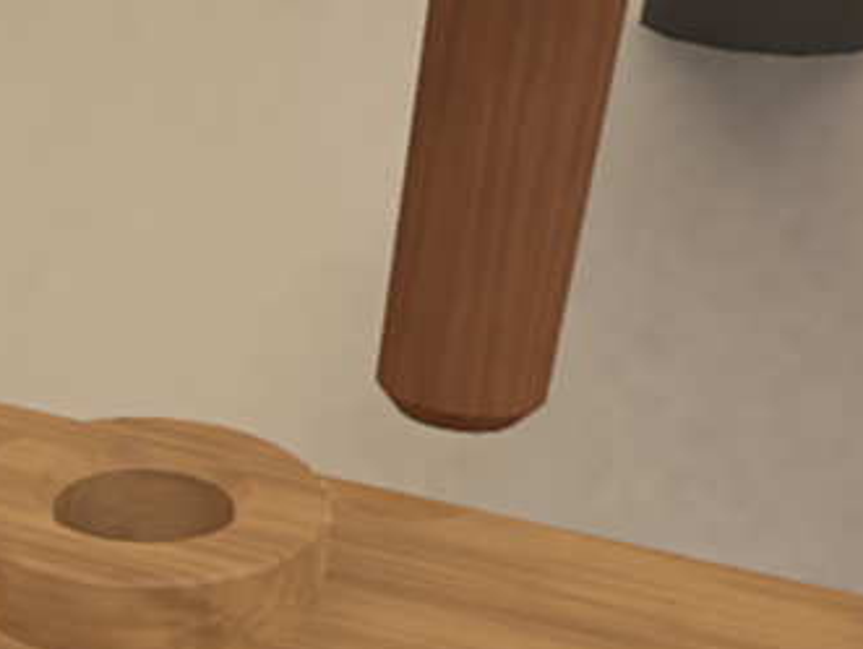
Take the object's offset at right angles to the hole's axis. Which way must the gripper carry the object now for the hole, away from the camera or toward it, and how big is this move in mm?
Toward the camera, 9.9 mm.
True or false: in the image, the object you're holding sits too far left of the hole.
False
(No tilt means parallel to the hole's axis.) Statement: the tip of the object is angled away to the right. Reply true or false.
false
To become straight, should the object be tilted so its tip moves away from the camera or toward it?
It should be tilted so its tip moves away from the camera.
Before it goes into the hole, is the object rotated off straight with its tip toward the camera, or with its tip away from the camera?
It's rotated with its tip toward the camera.
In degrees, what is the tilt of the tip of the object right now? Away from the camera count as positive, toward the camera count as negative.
-4.6°
